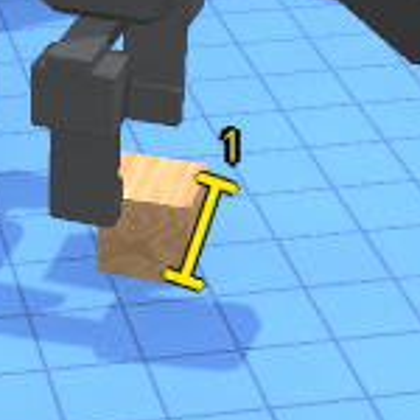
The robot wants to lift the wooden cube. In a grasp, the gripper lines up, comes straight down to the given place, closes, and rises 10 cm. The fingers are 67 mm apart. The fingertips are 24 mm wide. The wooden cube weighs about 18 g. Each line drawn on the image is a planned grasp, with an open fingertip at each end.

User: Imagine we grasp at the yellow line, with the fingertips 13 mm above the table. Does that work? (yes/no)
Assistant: yes
